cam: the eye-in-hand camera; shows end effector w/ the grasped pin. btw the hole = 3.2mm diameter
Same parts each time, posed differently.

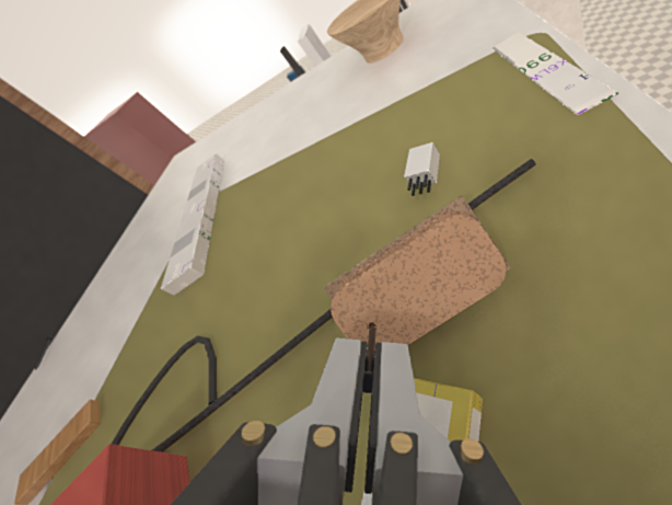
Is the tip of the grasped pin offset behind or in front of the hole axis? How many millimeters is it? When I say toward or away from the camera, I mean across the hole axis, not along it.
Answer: 2 mm in front
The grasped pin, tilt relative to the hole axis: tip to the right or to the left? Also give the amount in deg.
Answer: 3.7 deg left
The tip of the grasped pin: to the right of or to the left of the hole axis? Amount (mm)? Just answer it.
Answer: 0 mm
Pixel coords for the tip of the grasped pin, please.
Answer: (373, 325)
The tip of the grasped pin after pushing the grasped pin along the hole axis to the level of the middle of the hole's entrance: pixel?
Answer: (373, 321)

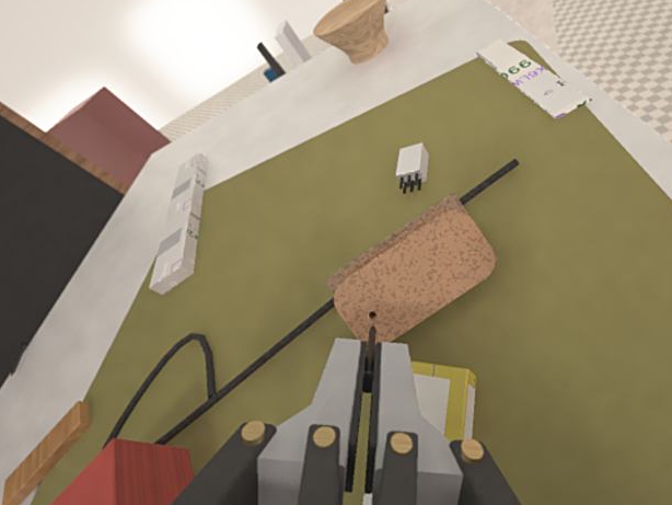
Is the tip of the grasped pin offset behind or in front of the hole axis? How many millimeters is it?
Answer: 2 mm in front
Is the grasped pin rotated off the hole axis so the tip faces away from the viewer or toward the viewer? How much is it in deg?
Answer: 0.0 deg
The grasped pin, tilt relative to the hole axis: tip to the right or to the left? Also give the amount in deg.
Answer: 0.1 deg right
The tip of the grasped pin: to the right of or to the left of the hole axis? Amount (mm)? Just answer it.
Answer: 1 mm right
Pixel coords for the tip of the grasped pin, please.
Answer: (373, 325)
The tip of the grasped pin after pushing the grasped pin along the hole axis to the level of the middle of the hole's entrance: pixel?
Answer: (374, 311)

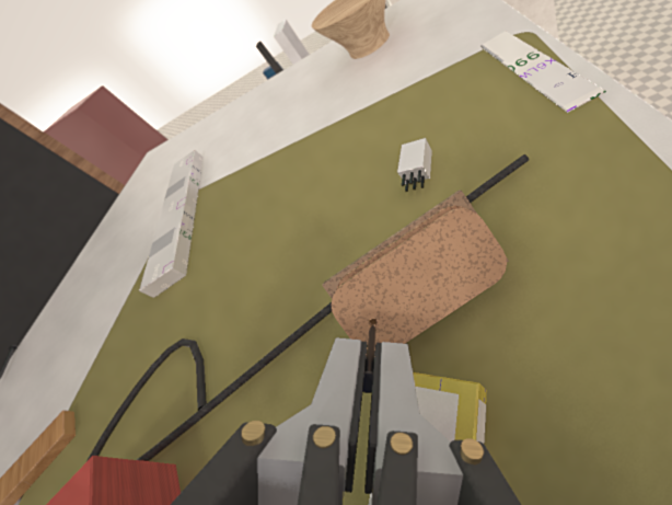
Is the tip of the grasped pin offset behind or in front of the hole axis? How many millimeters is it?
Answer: 0 mm
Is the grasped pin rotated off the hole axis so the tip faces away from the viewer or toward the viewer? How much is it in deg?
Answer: 0.0 deg
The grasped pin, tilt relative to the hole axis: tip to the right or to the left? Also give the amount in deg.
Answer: 0.0 deg
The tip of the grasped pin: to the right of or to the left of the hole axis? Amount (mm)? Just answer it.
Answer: 0 mm
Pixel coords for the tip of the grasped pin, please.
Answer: (373, 325)
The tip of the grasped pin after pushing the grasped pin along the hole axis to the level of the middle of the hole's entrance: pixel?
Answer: (373, 323)

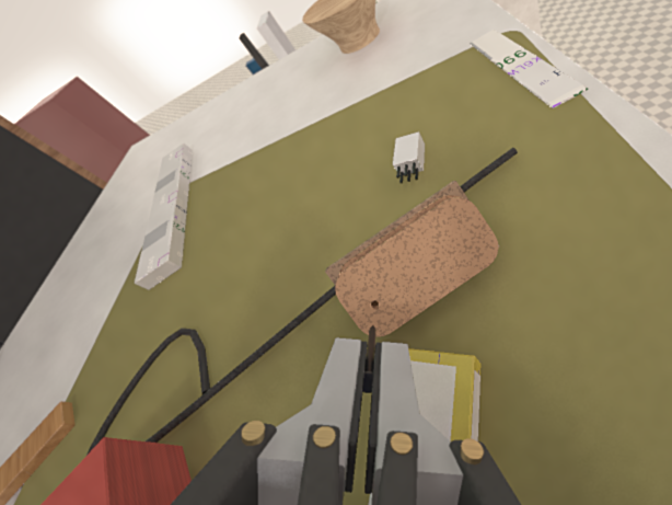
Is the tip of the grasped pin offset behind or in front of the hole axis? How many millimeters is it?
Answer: 4 mm behind
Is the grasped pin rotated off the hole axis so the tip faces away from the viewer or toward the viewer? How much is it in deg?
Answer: 0.9 deg away
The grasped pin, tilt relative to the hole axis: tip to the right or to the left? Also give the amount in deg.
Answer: 2.5 deg right
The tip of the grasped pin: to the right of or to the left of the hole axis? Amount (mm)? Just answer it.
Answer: 1 mm left
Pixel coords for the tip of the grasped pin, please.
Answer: (373, 325)
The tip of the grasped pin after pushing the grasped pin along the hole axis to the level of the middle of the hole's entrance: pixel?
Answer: (372, 313)

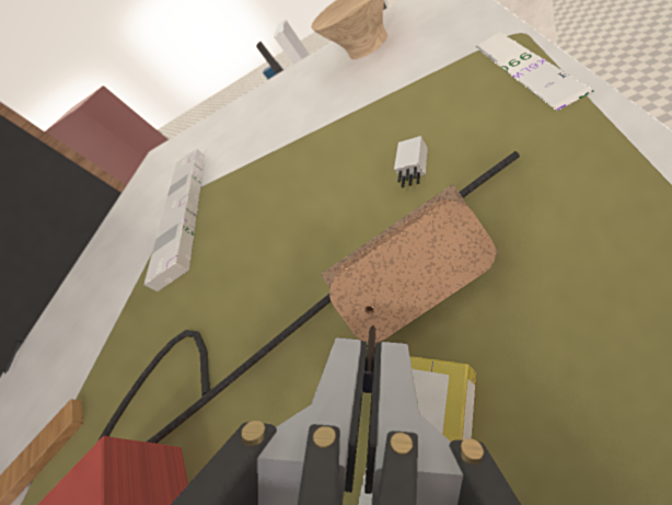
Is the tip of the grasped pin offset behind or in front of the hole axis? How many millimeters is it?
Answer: 2 mm behind
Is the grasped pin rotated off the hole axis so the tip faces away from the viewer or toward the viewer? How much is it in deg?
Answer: 0.0 deg
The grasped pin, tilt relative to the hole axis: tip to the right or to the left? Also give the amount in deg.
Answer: 0.0 deg
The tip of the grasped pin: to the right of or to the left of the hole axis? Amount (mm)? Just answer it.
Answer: 2 mm right
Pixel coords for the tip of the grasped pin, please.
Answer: (373, 325)
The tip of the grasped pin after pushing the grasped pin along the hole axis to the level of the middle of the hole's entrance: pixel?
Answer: (373, 315)

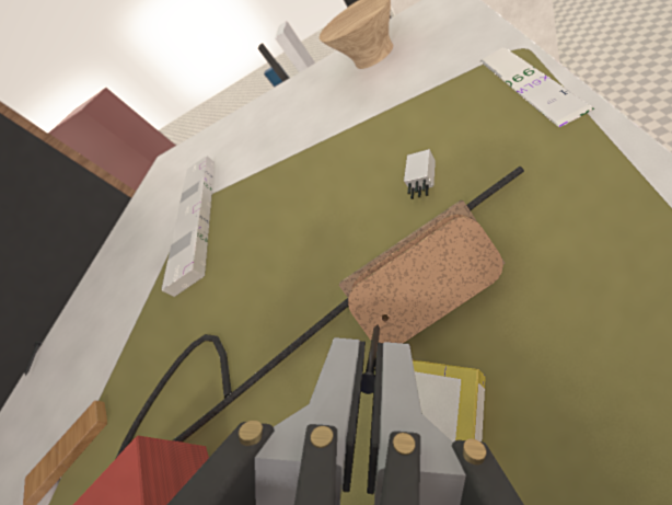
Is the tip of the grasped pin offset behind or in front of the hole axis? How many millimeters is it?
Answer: 6 mm in front
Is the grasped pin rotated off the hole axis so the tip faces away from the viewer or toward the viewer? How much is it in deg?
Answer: 1.0 deg toward
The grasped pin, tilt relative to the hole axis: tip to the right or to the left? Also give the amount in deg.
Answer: 2.8 deg right
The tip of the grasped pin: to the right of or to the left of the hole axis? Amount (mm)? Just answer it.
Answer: 3 mm left
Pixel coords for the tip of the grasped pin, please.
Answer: (377, 324)
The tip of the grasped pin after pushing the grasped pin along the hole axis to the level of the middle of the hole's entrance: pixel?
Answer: (378, 305)

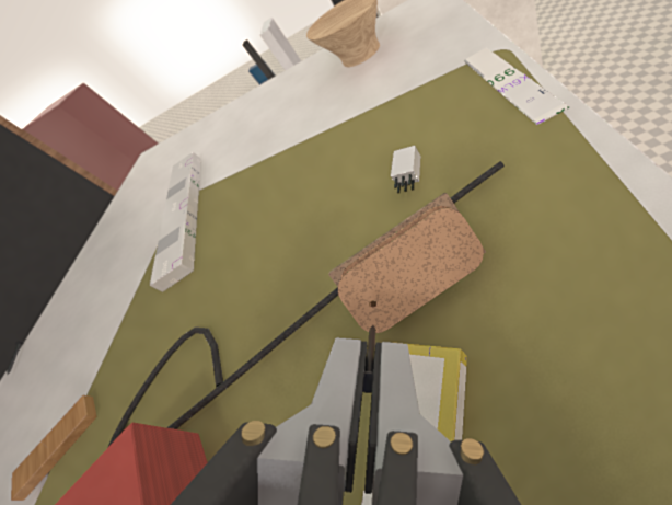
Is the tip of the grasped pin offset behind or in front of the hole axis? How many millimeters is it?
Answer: 3 mm in front
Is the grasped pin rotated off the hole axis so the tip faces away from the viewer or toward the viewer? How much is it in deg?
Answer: 0.2 deg away
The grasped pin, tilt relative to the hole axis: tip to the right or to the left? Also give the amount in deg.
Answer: 2.2 deg right
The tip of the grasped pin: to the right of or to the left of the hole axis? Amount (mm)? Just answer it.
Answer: 0 mm
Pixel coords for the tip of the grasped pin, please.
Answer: (373, 325)
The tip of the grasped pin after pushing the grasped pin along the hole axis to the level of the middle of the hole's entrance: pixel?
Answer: (373, 299)

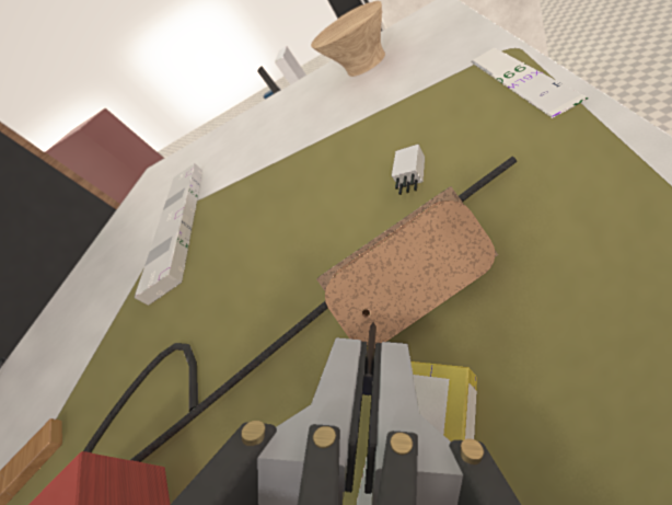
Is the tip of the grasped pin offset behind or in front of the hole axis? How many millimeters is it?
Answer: 1 mm behind
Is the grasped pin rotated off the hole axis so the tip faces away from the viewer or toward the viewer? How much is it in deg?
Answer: 7.1 deg toward
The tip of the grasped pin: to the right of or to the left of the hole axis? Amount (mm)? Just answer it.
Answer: 3 mm right
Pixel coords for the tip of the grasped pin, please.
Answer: (373, 322)
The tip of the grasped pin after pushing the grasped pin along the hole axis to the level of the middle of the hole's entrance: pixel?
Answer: (373, 317)
